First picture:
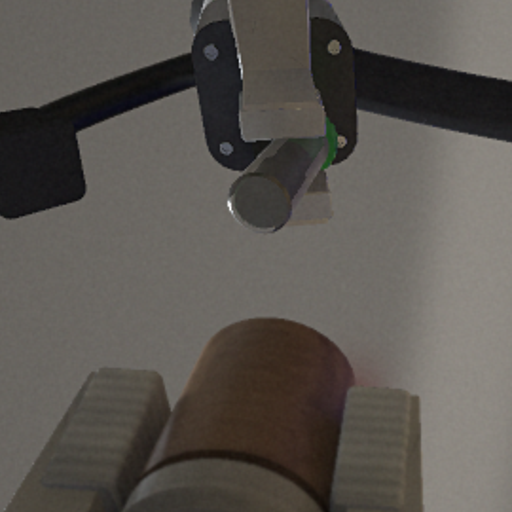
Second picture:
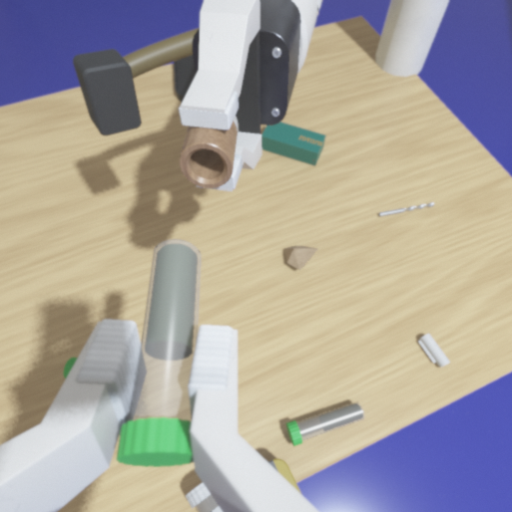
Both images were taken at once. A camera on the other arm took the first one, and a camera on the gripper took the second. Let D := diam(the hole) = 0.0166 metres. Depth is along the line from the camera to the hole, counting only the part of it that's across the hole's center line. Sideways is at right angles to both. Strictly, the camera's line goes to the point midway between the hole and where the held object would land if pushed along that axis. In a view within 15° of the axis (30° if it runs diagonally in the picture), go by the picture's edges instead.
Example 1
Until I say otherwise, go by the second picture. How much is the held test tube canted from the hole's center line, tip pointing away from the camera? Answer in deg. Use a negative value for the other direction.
-0.1
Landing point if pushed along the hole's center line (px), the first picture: [165, 379]
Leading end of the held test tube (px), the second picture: [177, 253]
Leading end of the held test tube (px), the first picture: [258, 204]
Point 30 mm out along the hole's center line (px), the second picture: [198, 211]
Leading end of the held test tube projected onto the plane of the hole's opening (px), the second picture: [203, 132]
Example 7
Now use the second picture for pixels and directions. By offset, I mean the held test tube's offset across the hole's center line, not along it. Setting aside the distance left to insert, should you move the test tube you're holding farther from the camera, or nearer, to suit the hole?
Farther
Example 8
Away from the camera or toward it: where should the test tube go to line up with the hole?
Away from it
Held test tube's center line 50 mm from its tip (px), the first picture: [299, 151]
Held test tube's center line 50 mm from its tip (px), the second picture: [164, 402]
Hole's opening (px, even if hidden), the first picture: [277, 382]
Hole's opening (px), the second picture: [206, 167]
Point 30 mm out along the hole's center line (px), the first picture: [307, 289]
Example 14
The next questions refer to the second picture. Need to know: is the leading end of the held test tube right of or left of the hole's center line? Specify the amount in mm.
Left, 4.3 mm
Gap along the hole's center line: 69.7 mm
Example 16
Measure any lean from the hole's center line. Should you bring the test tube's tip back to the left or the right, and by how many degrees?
The right, 5.0°
